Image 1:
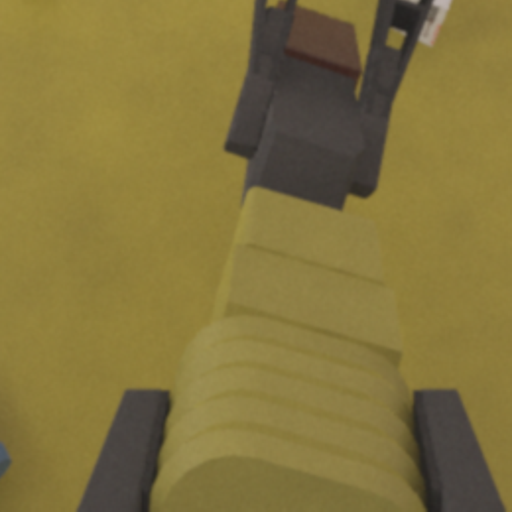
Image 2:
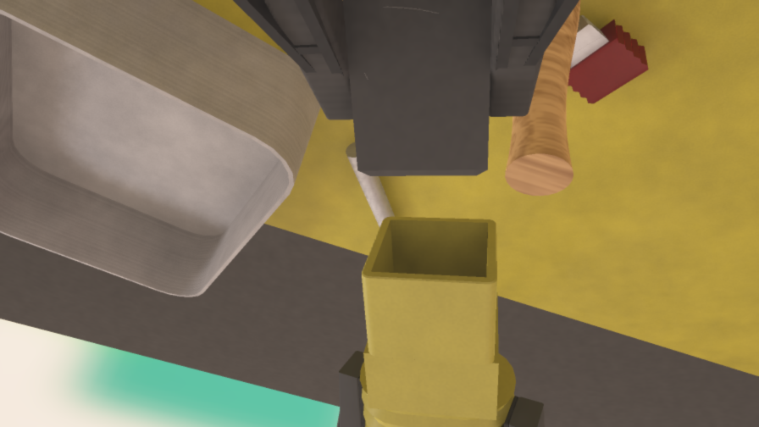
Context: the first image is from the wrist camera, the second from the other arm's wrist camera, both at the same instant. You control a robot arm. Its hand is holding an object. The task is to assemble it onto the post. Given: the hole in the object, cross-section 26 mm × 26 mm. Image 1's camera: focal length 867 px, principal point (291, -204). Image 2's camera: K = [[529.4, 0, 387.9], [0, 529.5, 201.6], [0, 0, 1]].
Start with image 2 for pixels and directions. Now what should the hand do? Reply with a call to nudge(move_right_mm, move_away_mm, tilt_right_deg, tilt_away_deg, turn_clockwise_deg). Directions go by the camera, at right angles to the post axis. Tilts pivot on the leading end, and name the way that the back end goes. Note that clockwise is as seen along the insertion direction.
nudge(-1.2, -6.5, 0, 0, 3)

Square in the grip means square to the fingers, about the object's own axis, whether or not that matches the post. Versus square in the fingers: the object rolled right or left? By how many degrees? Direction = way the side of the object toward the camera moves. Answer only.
16 degrees right
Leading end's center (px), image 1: (295, 265)
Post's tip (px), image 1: (302, 182)
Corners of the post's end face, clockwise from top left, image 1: (276, 130), (354, 157), (327, 233), (250, 206)
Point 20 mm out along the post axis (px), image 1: (301, 224)
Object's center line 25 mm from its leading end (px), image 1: (294, 340)
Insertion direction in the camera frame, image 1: [0.02, -0.05, 1.00]
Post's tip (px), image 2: (425, 157)
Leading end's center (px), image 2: (433, 245)
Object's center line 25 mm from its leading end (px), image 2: (435, 327)
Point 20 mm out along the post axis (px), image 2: (428, 239)
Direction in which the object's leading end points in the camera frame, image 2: [-0.06, -0.90, -0.42]
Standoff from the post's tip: 25.4 mm
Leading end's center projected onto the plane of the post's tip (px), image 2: (431, 146)
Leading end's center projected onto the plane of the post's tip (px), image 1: (296, 207)

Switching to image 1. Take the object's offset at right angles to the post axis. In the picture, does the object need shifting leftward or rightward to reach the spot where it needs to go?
It needs shifting rightward.

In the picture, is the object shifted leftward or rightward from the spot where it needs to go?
It's shifted leftward.
